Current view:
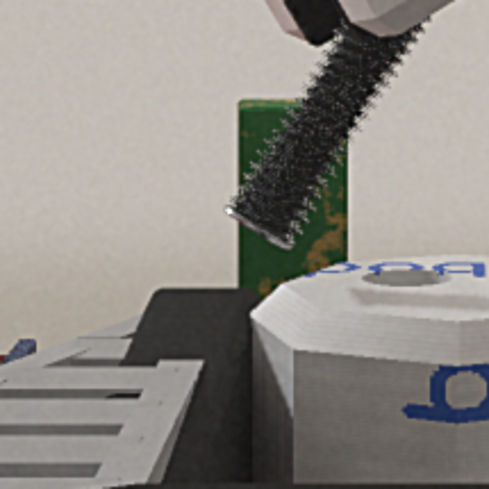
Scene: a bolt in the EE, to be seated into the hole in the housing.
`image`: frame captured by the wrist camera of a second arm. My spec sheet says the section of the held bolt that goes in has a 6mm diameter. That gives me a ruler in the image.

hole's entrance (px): (407, 277)
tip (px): (256, 229)
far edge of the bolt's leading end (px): (256, 226)
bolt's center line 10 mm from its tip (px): (329, 112)
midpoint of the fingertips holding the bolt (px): (401, 7)
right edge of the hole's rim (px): (453, 276)
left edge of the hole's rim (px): (361, 278)
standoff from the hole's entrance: 0.004 m
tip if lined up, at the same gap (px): (407, 221)
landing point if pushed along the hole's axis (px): (256, 287)

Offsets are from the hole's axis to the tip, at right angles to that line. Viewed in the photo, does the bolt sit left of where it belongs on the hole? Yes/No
Yes

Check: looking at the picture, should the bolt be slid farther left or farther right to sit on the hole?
Farther right

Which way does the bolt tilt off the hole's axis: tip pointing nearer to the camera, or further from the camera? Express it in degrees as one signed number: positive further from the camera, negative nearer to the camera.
-5.1

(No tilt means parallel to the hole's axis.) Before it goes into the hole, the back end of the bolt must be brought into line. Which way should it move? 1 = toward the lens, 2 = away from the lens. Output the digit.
1

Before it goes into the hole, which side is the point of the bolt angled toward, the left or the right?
It's angled toward the left.

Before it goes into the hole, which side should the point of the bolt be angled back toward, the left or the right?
It should be angled back toward the right.

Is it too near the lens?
Yes

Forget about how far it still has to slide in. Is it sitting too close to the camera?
Yes
